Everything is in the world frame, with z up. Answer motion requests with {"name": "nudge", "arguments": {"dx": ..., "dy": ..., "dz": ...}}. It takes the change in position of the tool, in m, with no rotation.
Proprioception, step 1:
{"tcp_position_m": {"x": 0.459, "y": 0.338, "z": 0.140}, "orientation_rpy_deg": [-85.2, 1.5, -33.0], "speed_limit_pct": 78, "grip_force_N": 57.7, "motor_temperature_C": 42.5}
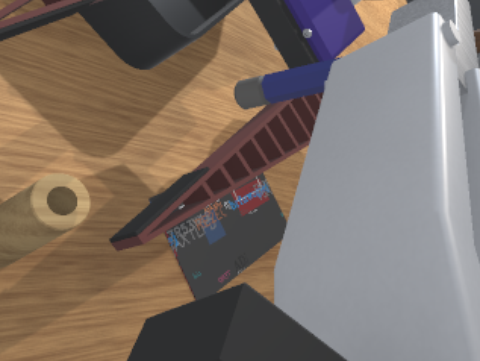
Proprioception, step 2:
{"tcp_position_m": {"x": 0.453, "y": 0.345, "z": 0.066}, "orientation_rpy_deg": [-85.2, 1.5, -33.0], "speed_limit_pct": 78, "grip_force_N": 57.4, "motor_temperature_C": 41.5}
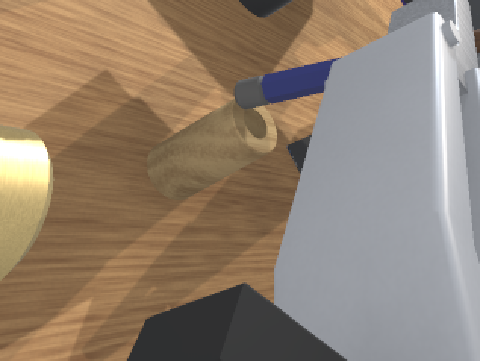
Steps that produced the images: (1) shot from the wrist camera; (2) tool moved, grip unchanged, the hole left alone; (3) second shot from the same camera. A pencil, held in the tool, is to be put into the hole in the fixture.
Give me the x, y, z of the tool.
{"x": 0.453, "y": 0.345, "z": 0.066}
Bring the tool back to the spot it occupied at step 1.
{"name": "nudge", "arguments": {"dx": 0.006, "dy": -0.007, "dz": 0.074}}
